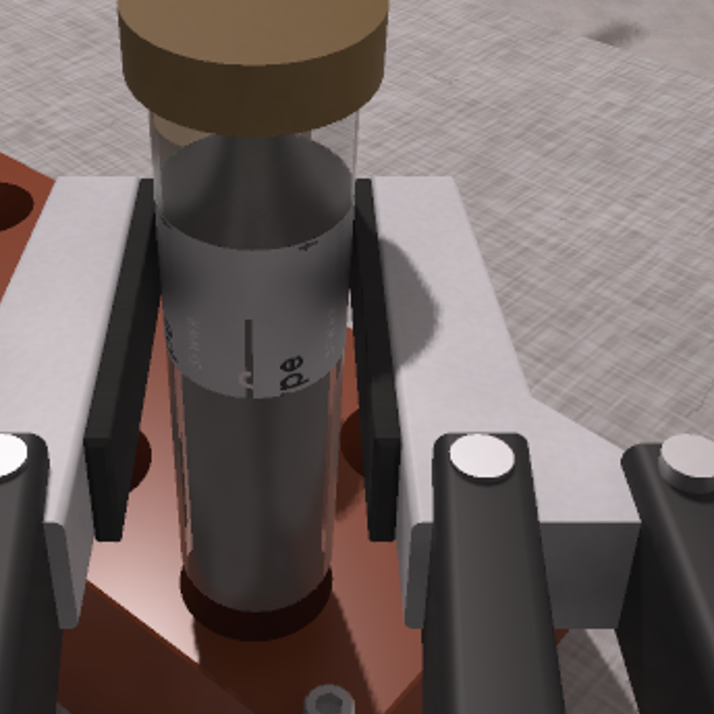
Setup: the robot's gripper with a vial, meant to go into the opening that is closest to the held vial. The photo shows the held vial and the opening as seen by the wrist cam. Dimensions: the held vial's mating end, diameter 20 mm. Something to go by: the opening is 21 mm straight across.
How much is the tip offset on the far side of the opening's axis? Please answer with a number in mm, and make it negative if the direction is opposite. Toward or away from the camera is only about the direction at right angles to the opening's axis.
-1
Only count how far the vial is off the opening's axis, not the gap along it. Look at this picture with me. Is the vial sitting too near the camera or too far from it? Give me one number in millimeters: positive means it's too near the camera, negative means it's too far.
+1 mm
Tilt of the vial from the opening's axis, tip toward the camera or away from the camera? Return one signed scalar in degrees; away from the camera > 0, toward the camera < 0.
6
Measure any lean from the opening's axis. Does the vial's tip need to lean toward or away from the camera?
It needs to lean toward the camera.
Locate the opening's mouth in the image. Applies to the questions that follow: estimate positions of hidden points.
(256, 578)
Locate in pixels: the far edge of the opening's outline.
(255, 520)
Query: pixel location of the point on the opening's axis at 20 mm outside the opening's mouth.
(254, 472)
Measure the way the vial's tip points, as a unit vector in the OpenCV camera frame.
[-0.01, 0.77, 0.64]
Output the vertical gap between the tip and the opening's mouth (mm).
7
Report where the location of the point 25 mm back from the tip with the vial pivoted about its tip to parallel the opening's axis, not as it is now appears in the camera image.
(254, 408)
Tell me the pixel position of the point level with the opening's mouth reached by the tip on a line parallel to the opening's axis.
(257, 586)
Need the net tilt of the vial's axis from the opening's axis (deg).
6
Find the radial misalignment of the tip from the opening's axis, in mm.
1
